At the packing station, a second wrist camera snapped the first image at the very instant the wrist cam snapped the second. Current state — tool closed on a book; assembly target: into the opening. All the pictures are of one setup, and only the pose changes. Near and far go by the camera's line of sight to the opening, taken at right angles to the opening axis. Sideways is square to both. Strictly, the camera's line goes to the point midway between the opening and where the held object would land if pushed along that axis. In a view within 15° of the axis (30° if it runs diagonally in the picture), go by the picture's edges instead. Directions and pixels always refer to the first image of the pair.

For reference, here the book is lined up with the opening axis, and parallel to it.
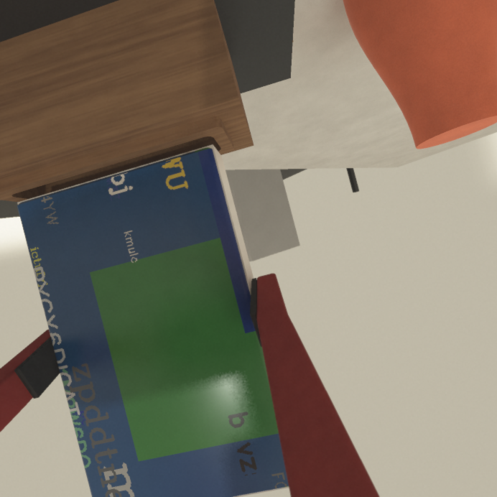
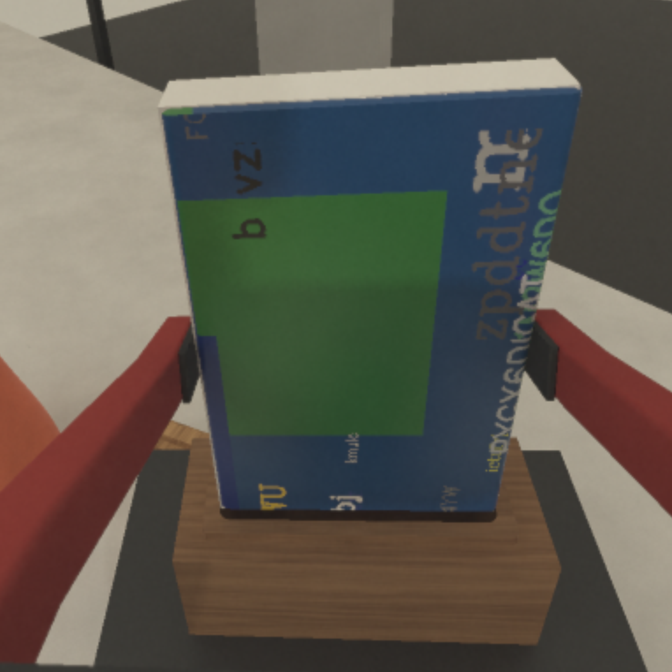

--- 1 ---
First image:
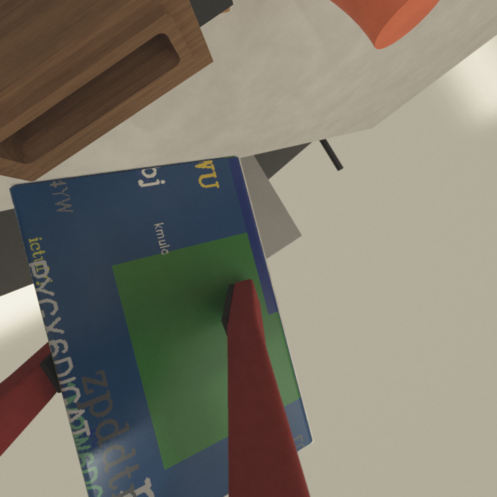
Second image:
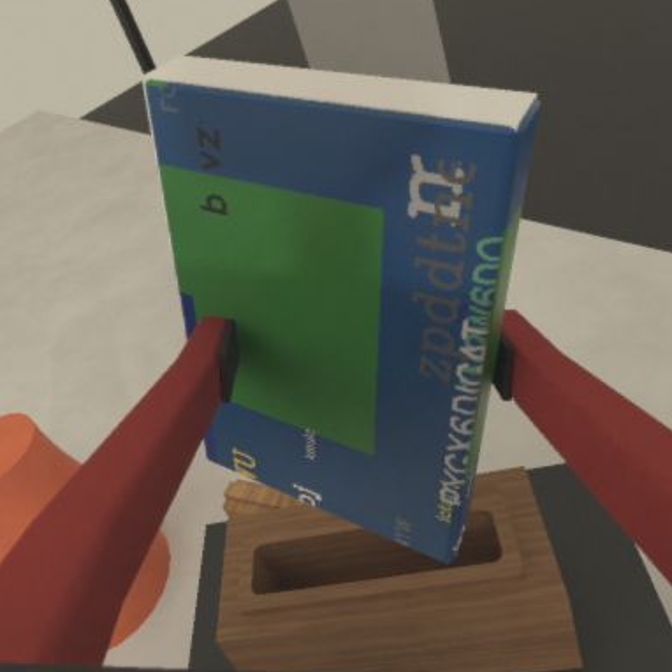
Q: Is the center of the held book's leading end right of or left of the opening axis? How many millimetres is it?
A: right, 3.7 mm
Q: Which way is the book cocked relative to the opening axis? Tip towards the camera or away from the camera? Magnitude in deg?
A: towards, 6°
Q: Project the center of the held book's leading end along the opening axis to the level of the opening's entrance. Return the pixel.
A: [97, 101]

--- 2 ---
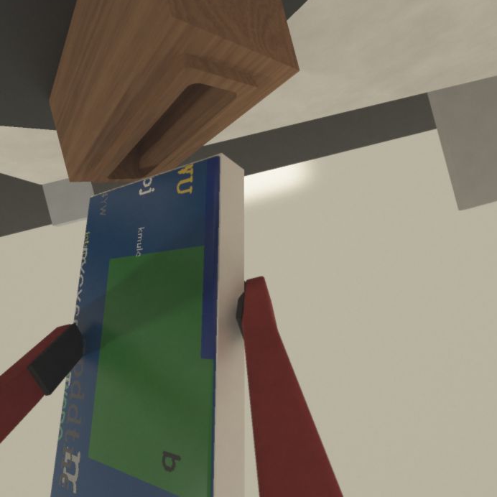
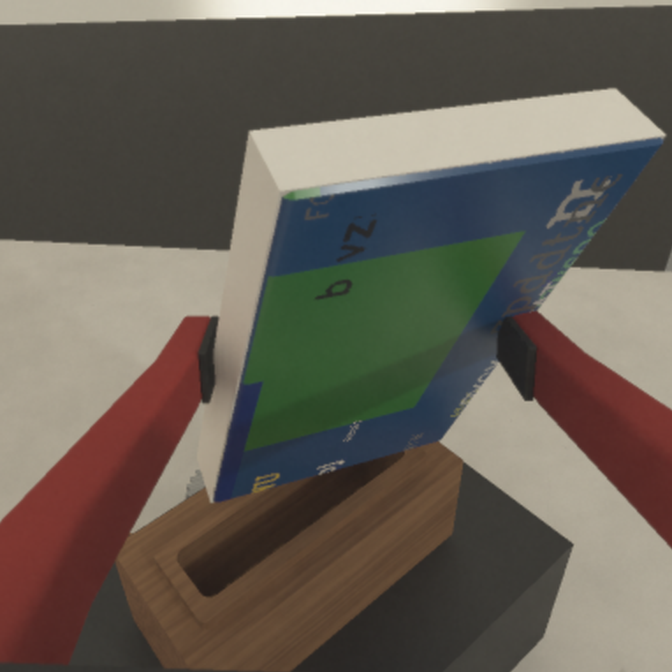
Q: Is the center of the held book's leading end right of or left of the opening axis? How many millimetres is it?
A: left, 4.3 mm
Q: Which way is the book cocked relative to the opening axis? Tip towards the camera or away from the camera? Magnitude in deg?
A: away, 9°
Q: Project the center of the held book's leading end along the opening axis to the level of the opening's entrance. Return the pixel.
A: [152, 159]

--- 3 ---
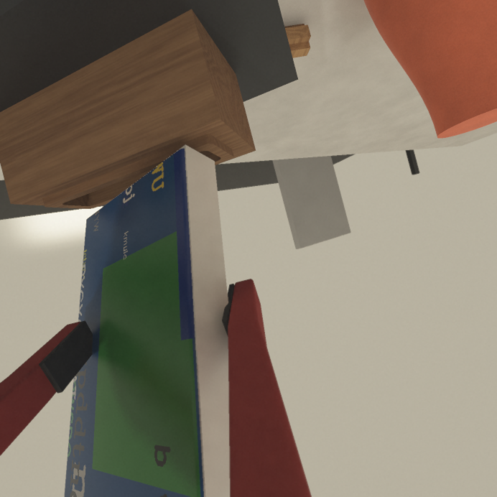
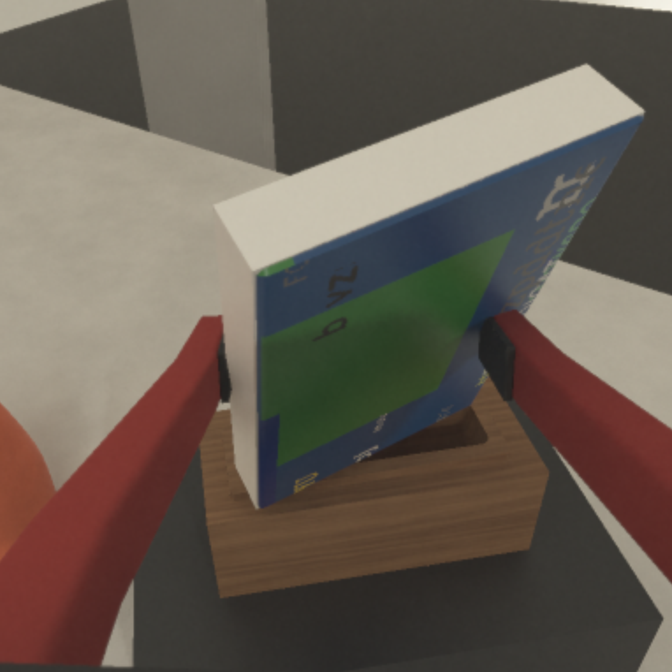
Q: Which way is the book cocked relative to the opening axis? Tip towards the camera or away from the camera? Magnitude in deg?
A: away, 16°
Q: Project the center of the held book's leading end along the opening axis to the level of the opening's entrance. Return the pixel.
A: [139, 180]
